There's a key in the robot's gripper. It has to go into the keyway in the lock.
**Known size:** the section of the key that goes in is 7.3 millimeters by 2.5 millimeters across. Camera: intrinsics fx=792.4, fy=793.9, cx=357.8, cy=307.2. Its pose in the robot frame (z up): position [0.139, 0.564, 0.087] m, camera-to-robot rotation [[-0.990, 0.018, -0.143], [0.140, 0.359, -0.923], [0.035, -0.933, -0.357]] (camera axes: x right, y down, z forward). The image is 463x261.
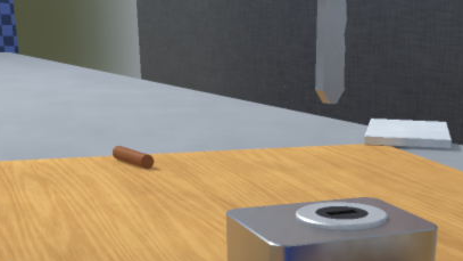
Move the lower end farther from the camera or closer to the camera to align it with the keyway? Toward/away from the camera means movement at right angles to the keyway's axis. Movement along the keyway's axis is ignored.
Farther
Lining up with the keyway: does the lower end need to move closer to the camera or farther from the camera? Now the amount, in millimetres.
5 mm farther
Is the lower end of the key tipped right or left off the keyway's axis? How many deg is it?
0.6° left
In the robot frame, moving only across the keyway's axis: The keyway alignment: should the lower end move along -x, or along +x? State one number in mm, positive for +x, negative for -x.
-4
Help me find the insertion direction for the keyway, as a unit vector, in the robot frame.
[0.00, 0.00, -1.00]
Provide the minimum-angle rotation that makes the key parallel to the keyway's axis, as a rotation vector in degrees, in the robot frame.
[0, 1, 0]
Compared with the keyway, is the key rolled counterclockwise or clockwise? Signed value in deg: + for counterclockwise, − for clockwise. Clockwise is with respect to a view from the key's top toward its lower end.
+21.4
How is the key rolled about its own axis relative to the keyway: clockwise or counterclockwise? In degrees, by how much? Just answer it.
21.4° counterclockwise
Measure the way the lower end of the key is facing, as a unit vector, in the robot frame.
[0.01, -0.01, -1.00]
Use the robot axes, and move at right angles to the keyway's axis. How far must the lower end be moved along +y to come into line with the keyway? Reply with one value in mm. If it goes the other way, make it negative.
-5
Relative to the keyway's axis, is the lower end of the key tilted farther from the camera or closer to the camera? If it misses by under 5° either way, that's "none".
none
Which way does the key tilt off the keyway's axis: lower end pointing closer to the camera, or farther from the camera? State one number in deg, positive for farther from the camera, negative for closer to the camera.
+0.4
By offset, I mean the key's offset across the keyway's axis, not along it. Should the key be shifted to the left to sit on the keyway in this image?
No
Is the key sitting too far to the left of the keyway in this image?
Yes
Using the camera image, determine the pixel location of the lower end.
[329, 103]
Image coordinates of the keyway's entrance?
[341, 212]
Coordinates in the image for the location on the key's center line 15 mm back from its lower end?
[331, 34]
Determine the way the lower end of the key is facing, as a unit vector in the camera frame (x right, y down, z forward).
[-0.04, 0.93, 0.36]
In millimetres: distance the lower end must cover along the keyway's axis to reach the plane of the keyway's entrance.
27 mm
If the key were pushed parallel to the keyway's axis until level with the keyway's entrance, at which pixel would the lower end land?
[327, 217]
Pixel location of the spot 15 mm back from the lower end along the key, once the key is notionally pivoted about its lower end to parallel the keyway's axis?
[331, 34]
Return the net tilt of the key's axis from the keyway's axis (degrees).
0.7
